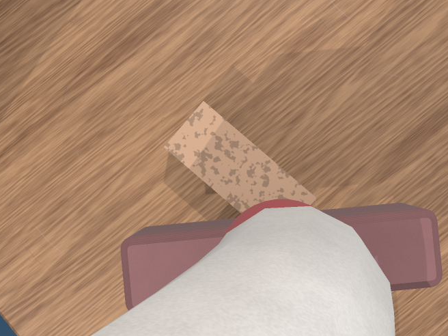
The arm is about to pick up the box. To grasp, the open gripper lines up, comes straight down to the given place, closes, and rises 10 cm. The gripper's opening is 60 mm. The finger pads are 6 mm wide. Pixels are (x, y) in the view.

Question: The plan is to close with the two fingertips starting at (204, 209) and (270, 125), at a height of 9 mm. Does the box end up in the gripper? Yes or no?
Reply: Yes
